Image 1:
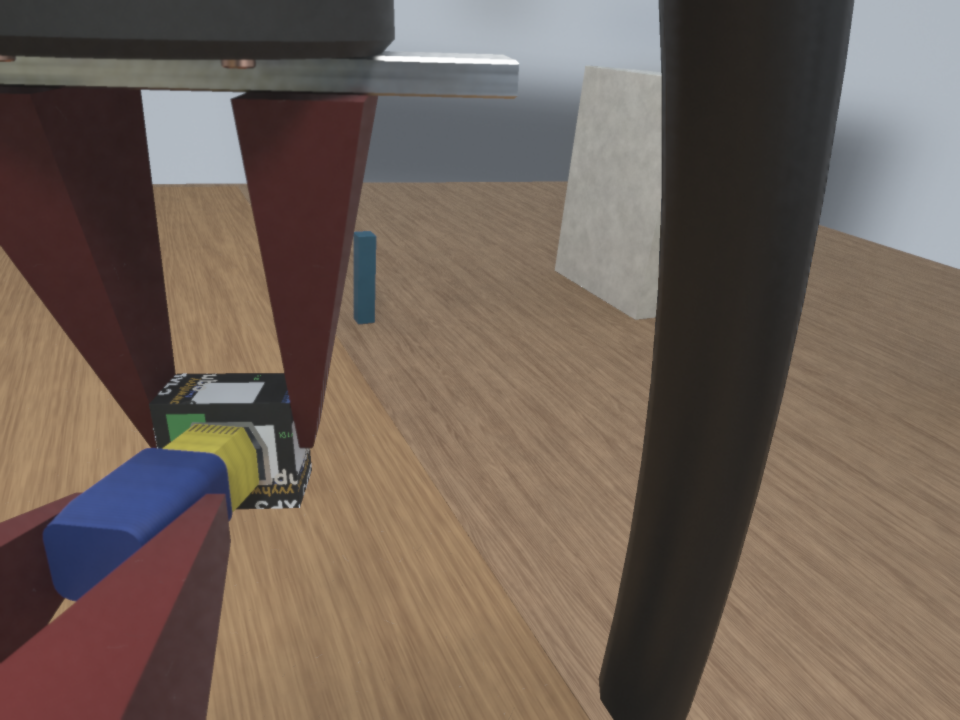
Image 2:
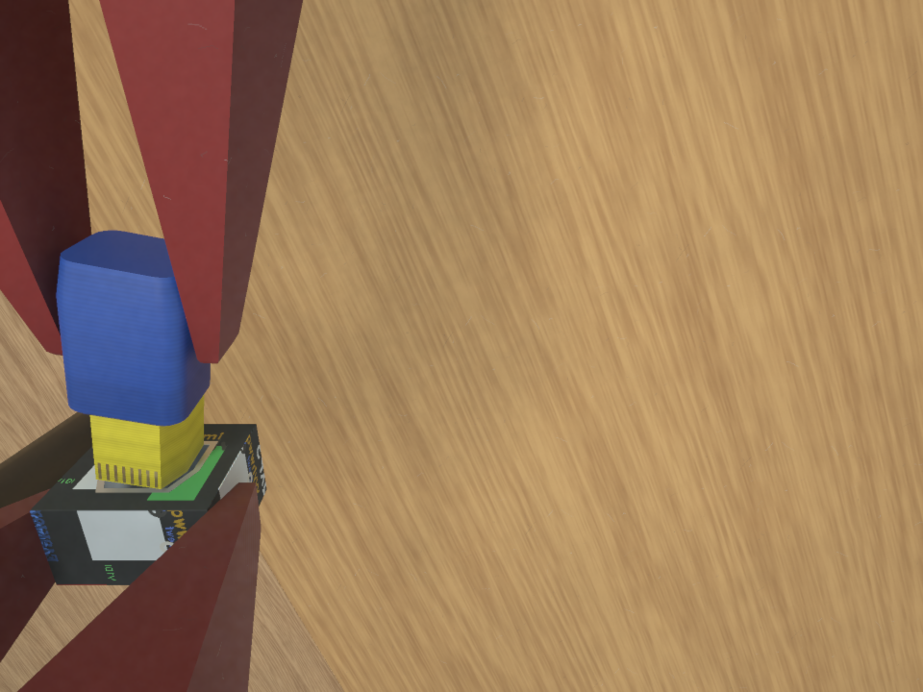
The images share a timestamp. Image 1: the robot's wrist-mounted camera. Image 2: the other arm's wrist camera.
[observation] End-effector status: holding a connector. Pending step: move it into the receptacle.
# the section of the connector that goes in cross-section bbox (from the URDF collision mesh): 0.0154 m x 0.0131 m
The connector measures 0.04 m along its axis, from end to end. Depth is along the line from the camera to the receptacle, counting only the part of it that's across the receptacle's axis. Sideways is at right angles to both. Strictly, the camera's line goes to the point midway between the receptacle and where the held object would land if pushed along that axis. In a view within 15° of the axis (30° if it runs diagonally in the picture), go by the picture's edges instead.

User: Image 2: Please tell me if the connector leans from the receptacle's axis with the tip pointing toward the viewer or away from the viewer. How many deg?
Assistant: Away, 9°
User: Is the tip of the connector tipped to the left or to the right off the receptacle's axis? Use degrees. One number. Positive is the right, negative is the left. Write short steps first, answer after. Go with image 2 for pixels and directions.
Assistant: Tip at (146, 461)
30 mm back along its center line: (139, 311)
If it were straight, that would be at (106, 304)
The difference has a component of 30.2 px to the right
At about 7.14 px/mm, that's 30.2 / 7.14 = 4.2 mm
Its rear end leans asin(4.2 / 30) = 8° that way, so its tip points to the left
So: -8
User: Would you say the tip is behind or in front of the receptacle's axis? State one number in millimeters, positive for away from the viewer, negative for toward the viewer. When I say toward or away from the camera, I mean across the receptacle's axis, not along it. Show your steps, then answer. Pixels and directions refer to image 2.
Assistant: Image 2: tip at (146, 461), receptacle at (153, 465)
Image 1: tip at (223, 452), receptacle at (226, 454)
Let g be the gap along the axis, d the offset away from image 2's camera, and s the offset to the right in image 2
s ≈ -0.9 mm
In image 2 it looks 1.1 mm out along the axis: 0.85 g + 0.52 d = 1.1
In image 1 it looks -0.8 mm across the axis (right is positive): 0.89 d - 0.46 s = -0.8
Solving: g = 2.1 mm, d = -1.4 mm
So: -1.4
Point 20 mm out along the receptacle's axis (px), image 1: (195, 507)
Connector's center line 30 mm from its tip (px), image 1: (136, 531)
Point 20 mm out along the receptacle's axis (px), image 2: (128, 367)
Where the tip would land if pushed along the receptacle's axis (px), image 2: (148, 470)
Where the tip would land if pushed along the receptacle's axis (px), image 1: (225, 448)
